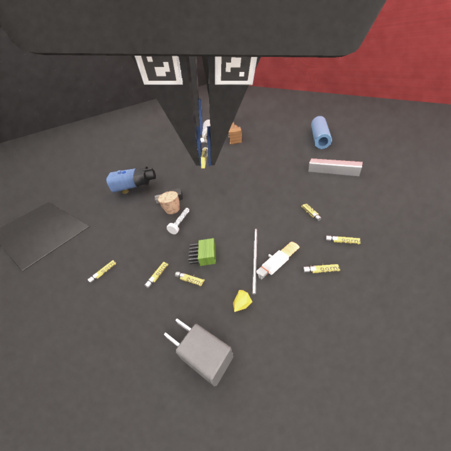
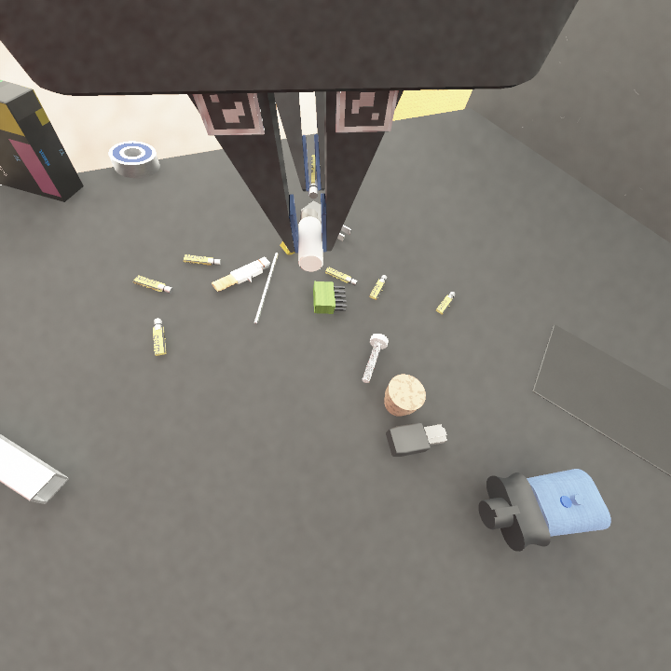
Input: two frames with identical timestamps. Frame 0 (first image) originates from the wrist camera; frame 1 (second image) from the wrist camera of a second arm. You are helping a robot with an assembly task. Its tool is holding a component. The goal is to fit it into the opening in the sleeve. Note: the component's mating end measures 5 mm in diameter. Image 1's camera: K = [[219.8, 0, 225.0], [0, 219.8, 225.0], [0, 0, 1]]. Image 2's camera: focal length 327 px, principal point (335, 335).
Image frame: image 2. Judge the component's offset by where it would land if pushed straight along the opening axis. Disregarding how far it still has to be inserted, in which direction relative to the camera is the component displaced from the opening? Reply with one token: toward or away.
away
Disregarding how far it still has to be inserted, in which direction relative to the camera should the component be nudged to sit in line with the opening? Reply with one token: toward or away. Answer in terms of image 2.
toward
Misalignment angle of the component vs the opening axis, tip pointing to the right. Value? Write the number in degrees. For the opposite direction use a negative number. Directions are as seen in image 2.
-1.4
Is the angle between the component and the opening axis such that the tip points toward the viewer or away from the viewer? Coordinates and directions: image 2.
away
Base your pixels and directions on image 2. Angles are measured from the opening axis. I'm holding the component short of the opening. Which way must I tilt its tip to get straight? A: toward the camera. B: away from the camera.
A
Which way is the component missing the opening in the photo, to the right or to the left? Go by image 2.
It's missing it to the right.
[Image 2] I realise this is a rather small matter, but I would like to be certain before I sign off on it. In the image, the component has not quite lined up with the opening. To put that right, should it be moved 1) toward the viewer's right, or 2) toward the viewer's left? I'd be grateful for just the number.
2
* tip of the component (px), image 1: (205, 150)
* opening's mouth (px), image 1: (208, 138)
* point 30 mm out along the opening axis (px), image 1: (208, 151)
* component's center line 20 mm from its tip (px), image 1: (203, 158)
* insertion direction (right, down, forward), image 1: [-0.04, -0.64, 0.77]
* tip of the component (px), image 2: (313, 195)
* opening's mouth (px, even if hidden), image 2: (309, 215)
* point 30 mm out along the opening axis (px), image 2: (308, 181)
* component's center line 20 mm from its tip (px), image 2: (313, 171)
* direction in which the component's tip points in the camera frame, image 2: [0.03, 0.90, -0.43]
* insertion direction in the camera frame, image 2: [0.06, 0.85, -0.52]
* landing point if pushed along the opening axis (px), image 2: (314, 219)
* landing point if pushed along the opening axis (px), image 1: (206, 141)
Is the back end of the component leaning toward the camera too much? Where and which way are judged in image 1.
Yes
